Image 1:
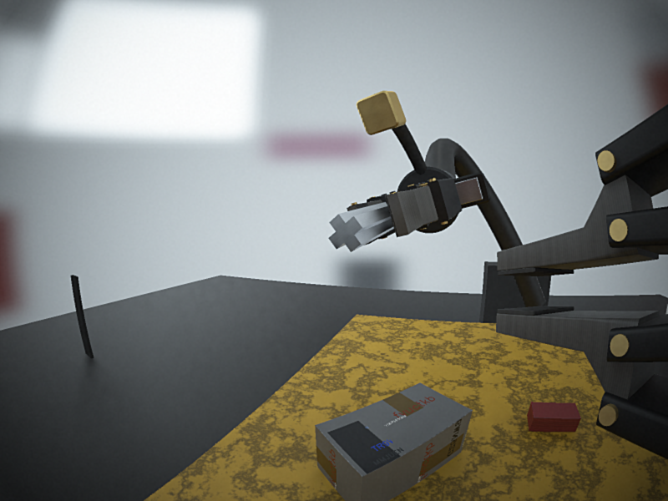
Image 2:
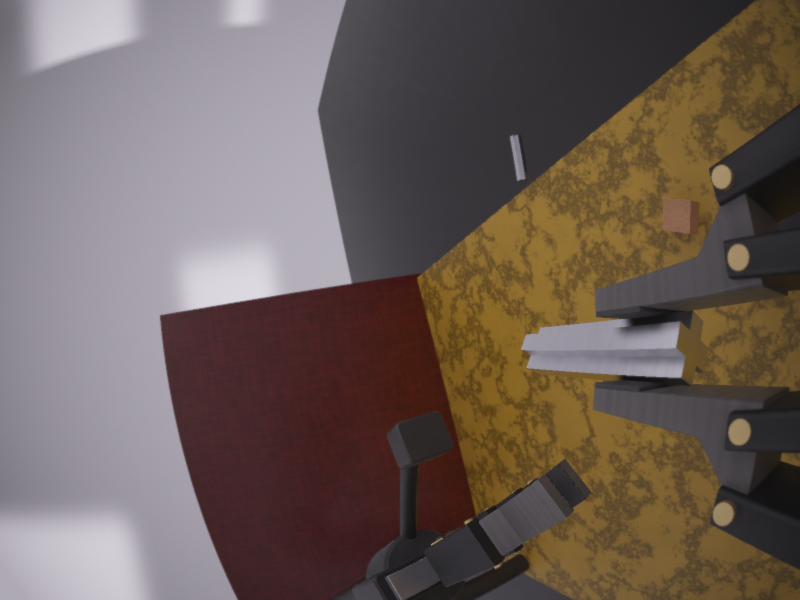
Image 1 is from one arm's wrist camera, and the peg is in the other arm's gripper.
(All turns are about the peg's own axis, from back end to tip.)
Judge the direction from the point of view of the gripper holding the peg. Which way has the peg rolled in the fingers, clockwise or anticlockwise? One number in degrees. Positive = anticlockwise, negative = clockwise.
-22
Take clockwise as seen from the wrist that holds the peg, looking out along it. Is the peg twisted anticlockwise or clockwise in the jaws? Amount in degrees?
clockwise, 22°
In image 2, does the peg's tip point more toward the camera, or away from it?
away
